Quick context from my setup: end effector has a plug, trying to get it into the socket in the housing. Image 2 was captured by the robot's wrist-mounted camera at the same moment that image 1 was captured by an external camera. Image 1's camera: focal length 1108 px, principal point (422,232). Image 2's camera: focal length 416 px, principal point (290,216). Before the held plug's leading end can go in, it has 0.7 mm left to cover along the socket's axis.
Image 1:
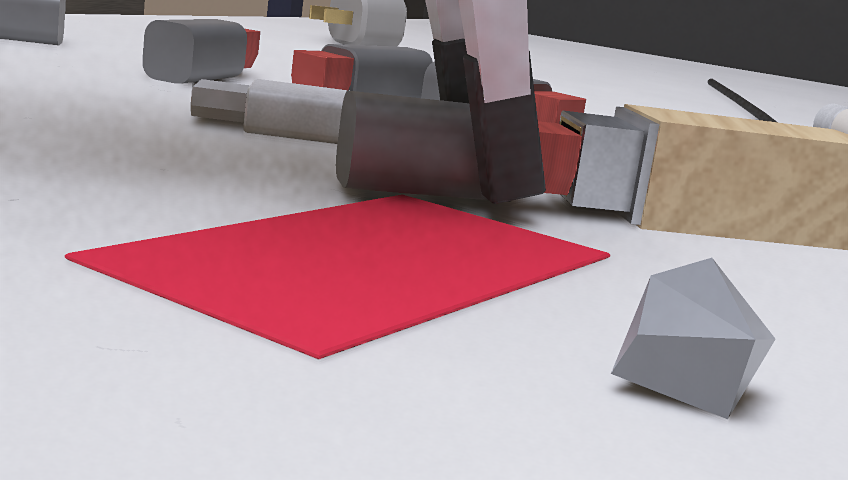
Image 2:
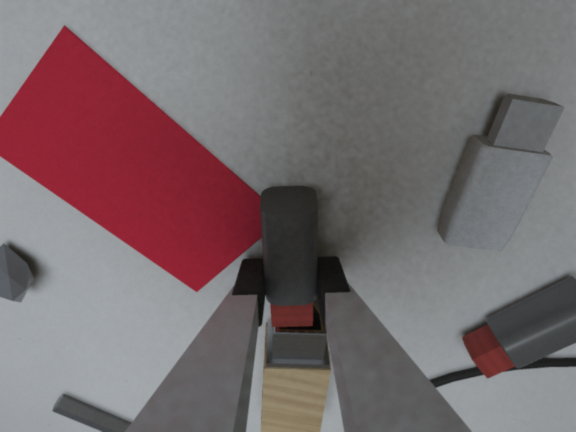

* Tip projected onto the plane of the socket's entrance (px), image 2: (291,315)
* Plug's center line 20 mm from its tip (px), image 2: (290,268)
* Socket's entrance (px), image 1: (565,156)
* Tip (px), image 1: (565,159)
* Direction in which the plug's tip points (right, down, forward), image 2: [0.02, 0.86, 0.51]
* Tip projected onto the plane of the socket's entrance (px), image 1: (568,160)
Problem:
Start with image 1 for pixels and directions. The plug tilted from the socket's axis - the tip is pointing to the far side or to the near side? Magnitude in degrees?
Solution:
5° to the far side
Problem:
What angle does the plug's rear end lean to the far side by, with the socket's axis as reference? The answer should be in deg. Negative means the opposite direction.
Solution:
-5
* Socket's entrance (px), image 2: (299,316)
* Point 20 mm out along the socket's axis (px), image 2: (304,270)
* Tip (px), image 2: (291,313)
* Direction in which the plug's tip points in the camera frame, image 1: [0.97, 0.07, 0.25]
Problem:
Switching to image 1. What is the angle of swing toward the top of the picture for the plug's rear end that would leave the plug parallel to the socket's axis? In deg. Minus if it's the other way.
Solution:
1
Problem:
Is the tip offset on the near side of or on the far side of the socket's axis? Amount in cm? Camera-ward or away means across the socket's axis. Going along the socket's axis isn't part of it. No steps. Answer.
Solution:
0.3 cm to the near side
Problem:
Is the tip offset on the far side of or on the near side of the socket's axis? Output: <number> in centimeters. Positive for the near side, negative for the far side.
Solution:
0.3
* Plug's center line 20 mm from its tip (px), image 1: (471,150)
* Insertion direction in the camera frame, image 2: [-0.07, 0.86, 0.51]
